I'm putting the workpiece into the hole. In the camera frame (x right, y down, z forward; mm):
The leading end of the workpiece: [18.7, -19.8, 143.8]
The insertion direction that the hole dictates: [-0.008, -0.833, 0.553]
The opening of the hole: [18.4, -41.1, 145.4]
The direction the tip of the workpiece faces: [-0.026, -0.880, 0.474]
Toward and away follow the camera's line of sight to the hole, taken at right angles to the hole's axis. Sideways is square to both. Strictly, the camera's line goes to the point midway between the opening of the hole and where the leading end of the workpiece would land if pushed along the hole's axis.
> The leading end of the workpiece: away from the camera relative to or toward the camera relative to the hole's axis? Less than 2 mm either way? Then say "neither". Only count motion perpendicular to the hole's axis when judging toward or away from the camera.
away
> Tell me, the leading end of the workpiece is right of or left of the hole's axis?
left
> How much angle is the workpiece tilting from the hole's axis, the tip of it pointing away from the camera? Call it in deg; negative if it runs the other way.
-5.4
